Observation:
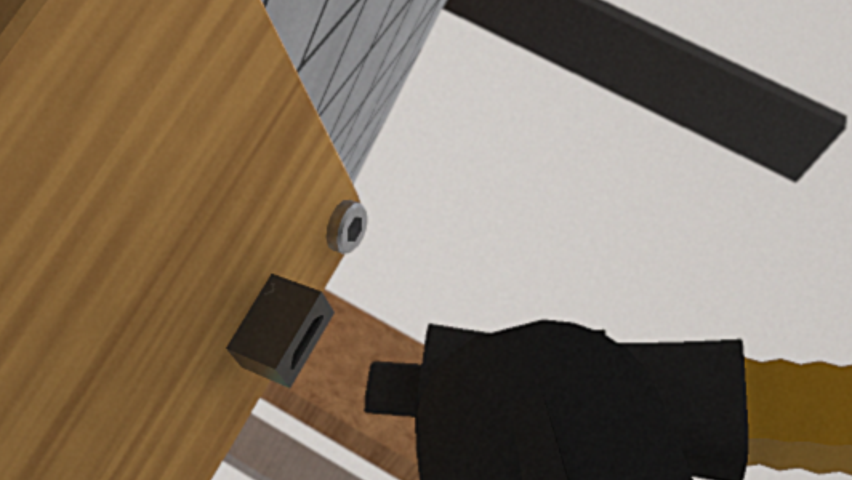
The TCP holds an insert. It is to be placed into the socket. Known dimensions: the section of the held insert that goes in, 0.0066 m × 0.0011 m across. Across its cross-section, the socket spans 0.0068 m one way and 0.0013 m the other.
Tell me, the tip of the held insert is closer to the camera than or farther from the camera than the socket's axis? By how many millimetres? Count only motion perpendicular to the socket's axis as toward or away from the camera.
Closer, 1 mm
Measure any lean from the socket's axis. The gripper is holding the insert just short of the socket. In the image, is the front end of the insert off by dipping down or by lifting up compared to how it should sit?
down
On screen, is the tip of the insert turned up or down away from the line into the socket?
down
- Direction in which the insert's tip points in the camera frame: [-0.92, -0.03, 0.39]
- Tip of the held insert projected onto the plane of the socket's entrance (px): [294, 354]
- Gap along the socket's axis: 10 mm
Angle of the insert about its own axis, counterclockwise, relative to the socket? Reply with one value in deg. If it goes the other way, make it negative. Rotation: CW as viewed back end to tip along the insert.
-8
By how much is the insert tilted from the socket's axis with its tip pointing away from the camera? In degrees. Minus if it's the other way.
-13
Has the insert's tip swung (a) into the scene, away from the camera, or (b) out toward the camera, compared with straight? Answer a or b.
b
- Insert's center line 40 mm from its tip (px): [801, 416]
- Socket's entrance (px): [306, 340]
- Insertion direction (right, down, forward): [-0.73, -0.28, 0.62]
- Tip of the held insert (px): [367, 384]
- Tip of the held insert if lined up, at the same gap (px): [379, 369]
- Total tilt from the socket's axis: 22 degrees
